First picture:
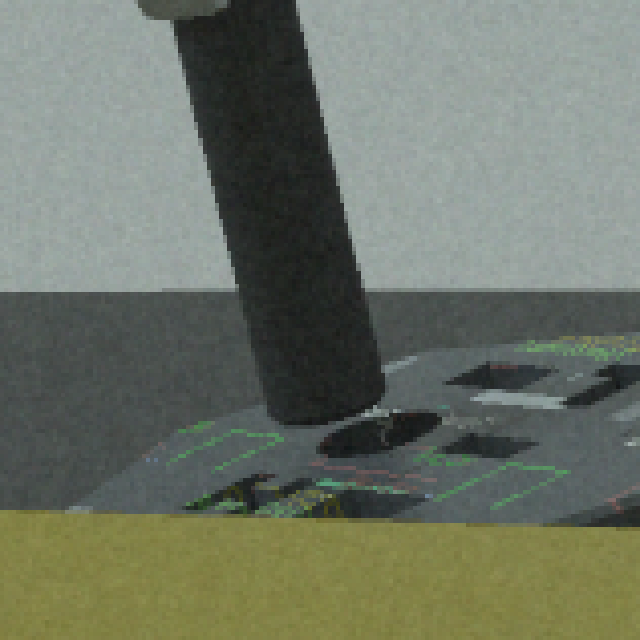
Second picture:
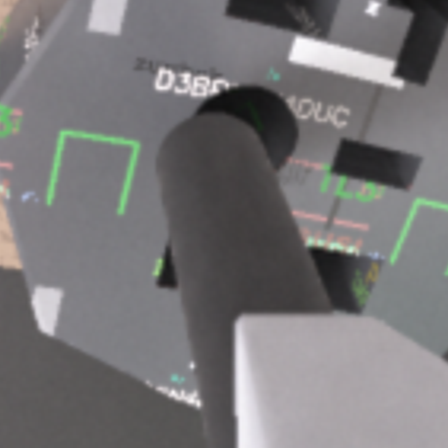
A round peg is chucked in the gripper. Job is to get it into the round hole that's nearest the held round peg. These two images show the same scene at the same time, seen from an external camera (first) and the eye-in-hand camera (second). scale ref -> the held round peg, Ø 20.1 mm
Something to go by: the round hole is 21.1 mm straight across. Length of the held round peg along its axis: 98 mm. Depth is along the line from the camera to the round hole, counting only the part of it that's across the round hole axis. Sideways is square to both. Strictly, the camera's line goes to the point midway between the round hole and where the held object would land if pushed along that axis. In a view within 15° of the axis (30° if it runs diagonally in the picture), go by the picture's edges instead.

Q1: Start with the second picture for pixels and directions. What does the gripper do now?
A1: Tilt the round peg's back end 2 degrees away from the camera, pivoting on its tip. Move the round peg 7 mm right. Then push it straight in.
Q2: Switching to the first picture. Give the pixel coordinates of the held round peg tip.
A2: (330,411)
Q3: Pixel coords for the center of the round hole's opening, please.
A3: (378,434)
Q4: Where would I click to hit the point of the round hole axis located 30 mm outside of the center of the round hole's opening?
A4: (334,260)
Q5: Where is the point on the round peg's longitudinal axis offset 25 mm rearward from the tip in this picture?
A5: (294,265)
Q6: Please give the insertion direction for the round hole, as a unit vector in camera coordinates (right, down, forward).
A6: [0.23, 0.91, 0.34]
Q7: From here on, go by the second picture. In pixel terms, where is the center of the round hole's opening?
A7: (243,136)
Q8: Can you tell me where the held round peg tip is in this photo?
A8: (209,160)
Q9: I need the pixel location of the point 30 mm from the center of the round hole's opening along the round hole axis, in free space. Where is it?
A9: (275,216)
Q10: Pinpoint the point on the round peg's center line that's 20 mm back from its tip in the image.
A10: (225,211)
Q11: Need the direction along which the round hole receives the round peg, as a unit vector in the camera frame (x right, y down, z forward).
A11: [-0.05, -0.68, 0.73]
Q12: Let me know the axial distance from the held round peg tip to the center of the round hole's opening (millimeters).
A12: 5
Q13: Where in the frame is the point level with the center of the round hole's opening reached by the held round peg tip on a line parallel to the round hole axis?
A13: (205,148)
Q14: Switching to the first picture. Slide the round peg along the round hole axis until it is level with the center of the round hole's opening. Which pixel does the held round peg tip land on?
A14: (337,439)
